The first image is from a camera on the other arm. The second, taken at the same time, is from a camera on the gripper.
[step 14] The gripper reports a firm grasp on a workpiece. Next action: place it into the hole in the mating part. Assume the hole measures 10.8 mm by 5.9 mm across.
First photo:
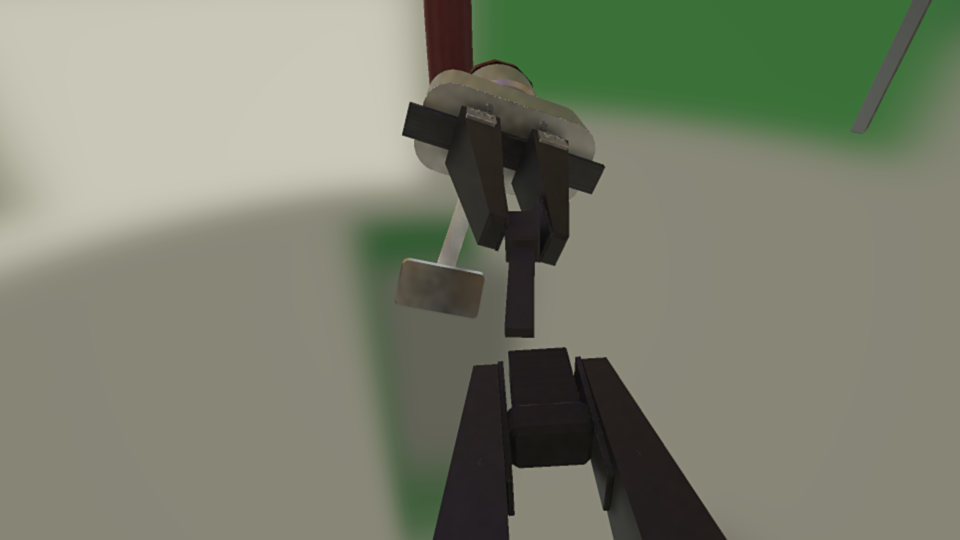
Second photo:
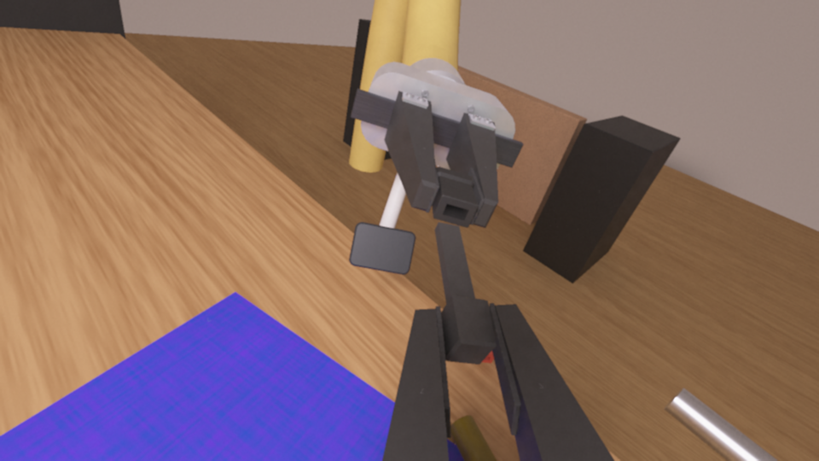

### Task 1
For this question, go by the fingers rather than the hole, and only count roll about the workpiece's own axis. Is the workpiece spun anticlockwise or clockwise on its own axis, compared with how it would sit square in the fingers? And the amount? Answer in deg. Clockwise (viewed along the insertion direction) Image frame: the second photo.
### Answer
22° clockwise

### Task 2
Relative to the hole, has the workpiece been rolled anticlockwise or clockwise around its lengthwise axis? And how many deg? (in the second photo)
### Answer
0°

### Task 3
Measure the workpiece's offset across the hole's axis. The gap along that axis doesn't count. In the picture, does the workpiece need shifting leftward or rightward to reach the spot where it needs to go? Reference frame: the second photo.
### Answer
It needs shifting rightward.

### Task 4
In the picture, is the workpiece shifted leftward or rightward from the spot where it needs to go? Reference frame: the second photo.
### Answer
It's shifted leftward.

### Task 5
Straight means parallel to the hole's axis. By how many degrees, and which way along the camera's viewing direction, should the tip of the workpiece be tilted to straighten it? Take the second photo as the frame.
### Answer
12° away from the camera

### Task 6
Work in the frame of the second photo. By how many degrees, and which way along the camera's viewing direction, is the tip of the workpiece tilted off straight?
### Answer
12° toward the camera
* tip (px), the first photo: [519, 333]
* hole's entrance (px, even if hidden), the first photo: [537, 363]
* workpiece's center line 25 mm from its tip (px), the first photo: [521, 279]
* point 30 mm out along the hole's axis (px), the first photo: [527, 304]
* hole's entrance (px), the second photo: [455, 212]
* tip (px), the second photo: [446, 227]
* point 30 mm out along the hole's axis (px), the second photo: [463, 250]
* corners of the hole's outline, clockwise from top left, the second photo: [446, 203], [469, 210], [464, 220], [442, 214]
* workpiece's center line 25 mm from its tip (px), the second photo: [455, 272]
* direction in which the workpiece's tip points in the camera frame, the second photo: [-0.06, -0.69, 0.72]
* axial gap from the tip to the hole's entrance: 11.6 mm
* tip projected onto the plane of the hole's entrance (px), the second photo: [444, 214]
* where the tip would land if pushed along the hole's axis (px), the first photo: [522, 358]
